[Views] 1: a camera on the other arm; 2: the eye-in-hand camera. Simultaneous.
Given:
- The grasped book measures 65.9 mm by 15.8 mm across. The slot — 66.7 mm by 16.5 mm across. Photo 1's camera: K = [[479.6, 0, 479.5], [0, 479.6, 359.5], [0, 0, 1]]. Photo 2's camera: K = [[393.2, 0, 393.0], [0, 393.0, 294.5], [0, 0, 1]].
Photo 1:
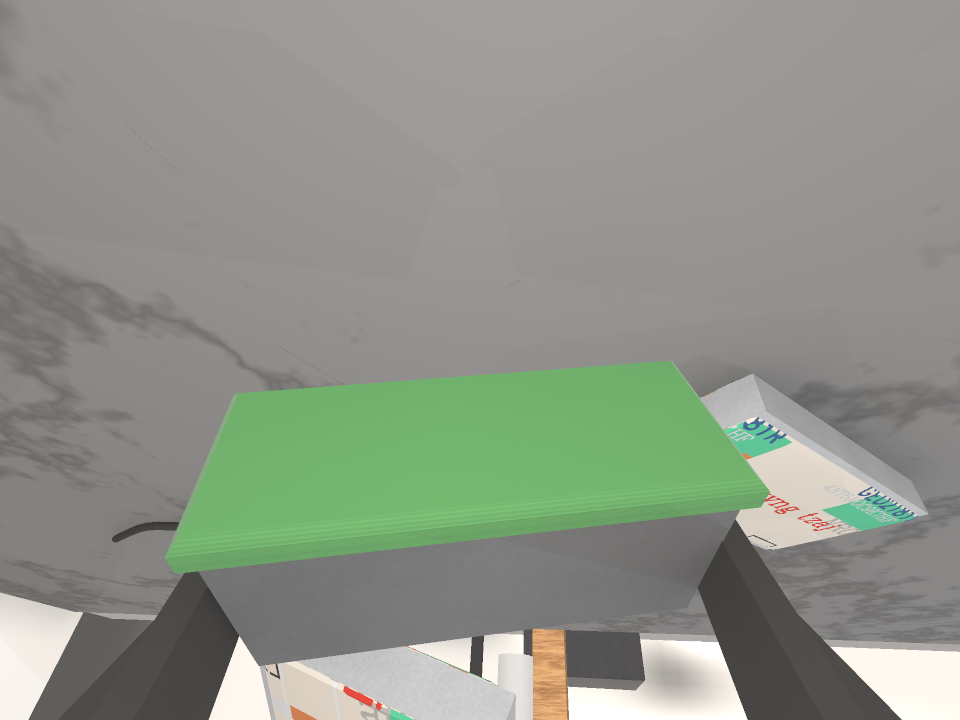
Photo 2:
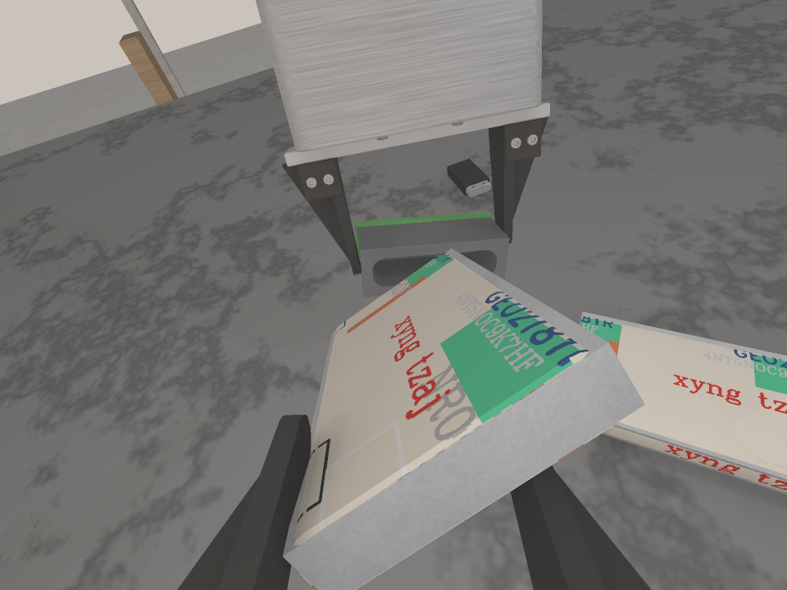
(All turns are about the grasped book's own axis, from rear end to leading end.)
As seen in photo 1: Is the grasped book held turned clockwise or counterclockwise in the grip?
clockwise

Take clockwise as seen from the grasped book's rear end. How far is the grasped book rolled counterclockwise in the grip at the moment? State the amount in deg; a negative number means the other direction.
33

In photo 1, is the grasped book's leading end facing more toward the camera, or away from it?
toward

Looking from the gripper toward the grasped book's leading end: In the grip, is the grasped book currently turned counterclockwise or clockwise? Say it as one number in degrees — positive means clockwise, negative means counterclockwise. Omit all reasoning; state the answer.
-33

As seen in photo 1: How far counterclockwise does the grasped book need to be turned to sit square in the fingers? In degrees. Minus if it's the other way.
33
